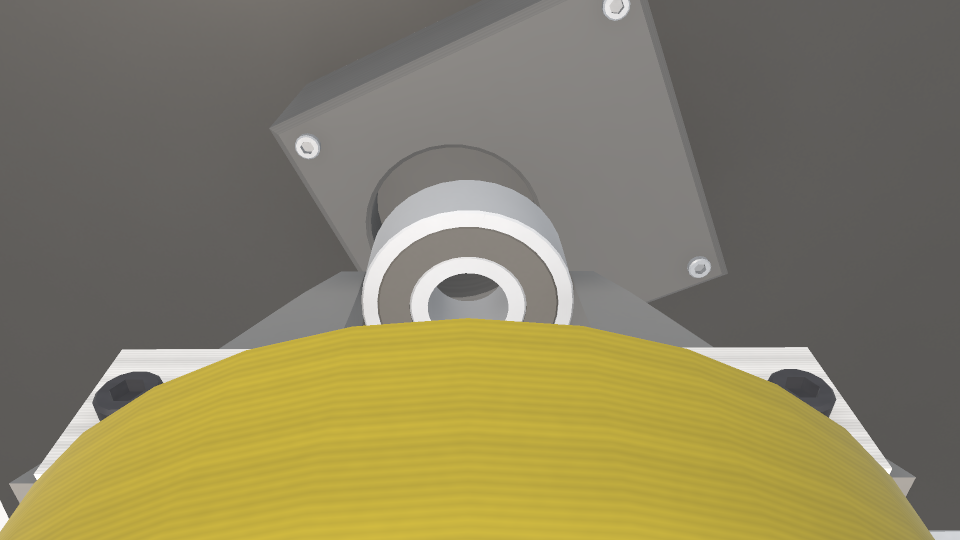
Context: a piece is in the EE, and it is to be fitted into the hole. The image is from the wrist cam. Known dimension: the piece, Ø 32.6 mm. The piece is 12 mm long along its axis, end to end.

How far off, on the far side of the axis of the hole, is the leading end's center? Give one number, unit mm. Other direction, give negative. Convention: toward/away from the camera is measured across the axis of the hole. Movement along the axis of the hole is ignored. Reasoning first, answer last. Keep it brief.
Leading end at (467, 270), hole at (454, 229)
Gap along the axis ≈ 21.4 mm
Pushed straight in, it lands at (467, 216)
Its miss has a component of 13.3 px nearer to the camera
Scale that way ≈ 4.56 px/mm
Offset = 13.3 / 4.56 = 2.9 mm
=> -2.9

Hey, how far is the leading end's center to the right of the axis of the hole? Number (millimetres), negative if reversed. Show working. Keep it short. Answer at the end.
Leading end at (467, 270), hole at (454, 229)
Gap along the axis ≈ 21.4 mm
Pushed straight in, it lands at (467, 216)
Its miss has a component of 12.9 px to the right
Scale that way ≈ 5.05 px/mm
Offset = 12.9 / 5.05 = 2.6 mm
=> +2.6
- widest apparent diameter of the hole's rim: 167 px
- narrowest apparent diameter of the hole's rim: 149 px
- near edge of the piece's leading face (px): (470, 180)
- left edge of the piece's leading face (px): (370, 268)
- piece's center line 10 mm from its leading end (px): (468, 302)
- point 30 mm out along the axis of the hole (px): (451, 312)
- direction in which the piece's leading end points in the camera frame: [-0.02, -0.50, 0.87]
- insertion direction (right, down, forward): [-0.02, -0.50, 0.87]
